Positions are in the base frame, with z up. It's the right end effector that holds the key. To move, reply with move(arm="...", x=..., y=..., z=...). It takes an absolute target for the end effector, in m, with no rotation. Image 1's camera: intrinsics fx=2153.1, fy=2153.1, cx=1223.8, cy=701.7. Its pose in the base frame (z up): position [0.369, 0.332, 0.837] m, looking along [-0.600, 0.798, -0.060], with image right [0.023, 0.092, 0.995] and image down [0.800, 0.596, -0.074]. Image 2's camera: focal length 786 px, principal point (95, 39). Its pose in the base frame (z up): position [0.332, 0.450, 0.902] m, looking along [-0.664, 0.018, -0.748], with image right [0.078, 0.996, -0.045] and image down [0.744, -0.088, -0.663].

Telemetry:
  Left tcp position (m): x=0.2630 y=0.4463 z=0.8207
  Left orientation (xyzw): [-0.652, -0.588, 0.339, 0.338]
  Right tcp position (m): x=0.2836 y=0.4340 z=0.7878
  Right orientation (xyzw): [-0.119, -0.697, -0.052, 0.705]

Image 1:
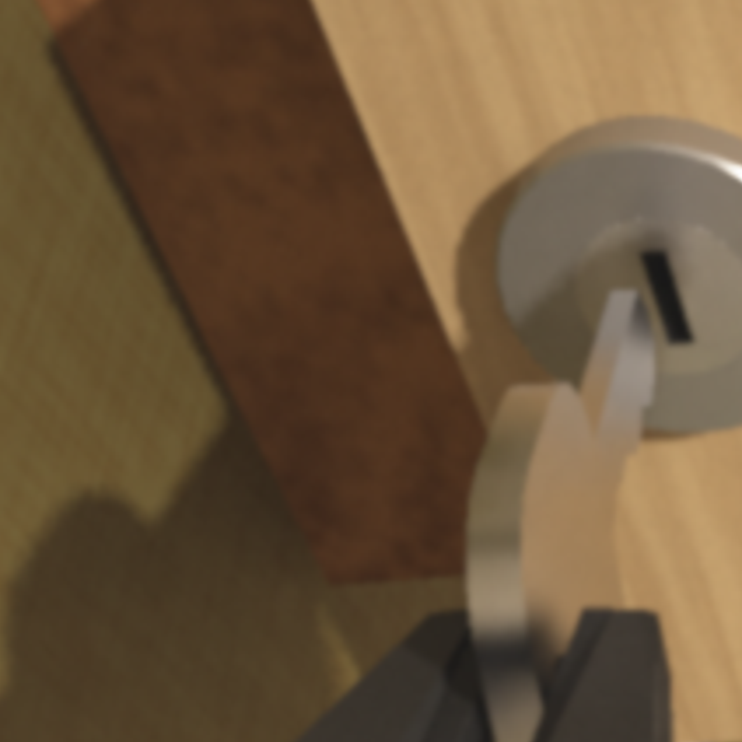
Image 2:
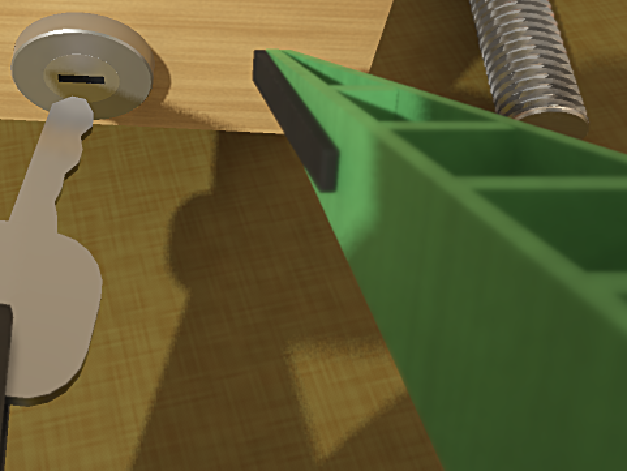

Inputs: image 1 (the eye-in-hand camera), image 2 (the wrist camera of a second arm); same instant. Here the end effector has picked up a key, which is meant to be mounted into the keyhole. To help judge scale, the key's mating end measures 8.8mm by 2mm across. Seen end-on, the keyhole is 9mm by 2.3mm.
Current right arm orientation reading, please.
[-0.119, -0.697, -0.052, 0.705]

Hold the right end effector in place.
move(arm="right", x=0.2836, y=0.4340, z=0.7878)

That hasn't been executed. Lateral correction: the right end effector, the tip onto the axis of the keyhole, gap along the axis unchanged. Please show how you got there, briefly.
Now at x=0.2836 y=0.4340 z=0.7878
Move by x=0.0000 y=0.0002 z=0.0016
x: 0.2836 + 0.0000 = 0.2836
y: 0.4340 + 0.0002 = 0.4342
z: 0.7878 + 0.0016 = 0.7894
Answer: move(arm="right", x=0.2836, y=0.4342, z=0.7894)
